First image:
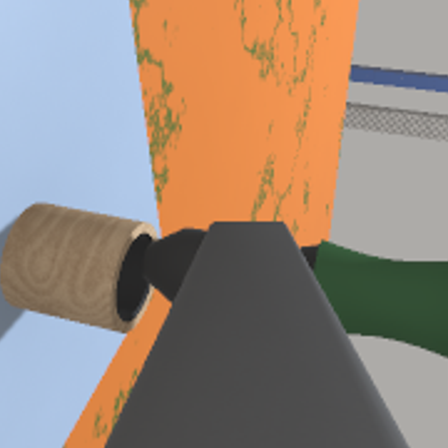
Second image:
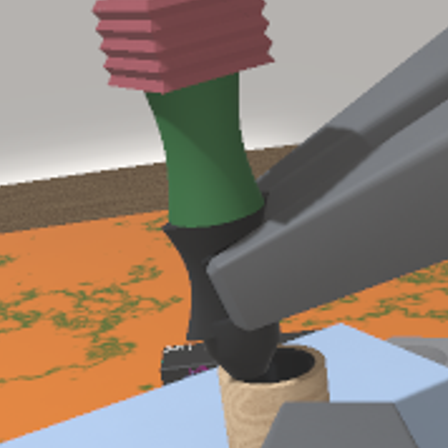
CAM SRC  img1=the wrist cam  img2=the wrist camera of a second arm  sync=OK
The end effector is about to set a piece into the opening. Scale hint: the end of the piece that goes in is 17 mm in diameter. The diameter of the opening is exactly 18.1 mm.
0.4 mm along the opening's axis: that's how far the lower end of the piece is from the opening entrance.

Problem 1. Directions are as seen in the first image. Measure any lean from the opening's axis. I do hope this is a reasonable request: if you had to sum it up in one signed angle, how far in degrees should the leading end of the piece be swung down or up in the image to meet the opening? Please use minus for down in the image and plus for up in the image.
+2.7°
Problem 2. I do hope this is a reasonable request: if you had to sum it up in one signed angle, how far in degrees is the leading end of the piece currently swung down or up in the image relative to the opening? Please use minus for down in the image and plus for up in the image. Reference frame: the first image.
-2.7°
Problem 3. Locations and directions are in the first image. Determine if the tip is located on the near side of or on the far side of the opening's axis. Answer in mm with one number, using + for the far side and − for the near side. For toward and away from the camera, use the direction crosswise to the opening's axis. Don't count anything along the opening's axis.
4
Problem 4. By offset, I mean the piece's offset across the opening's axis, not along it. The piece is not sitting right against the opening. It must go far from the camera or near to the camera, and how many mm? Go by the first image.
Near to the camera, by 4 mm.
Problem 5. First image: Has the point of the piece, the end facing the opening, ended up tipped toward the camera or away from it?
Toward the camera
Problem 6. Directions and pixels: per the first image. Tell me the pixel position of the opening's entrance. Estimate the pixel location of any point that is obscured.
(136, 277)
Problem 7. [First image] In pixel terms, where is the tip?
(149, 260)
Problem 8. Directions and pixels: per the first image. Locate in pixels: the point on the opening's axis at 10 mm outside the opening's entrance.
(179, 286)
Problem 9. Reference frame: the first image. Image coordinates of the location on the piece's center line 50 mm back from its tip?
(377, 296)
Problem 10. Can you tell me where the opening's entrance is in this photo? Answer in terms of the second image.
(271, 365)
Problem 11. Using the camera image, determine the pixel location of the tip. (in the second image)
(248, 370)
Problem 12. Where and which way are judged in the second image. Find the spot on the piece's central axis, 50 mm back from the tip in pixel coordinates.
(204, 151)
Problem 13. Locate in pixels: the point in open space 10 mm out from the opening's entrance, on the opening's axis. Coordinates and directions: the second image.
(266, 323)
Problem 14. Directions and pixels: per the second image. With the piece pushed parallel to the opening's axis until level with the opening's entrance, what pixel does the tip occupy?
(249, 372)
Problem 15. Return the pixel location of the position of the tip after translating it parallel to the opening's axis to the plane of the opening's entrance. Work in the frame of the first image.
(147, 260)
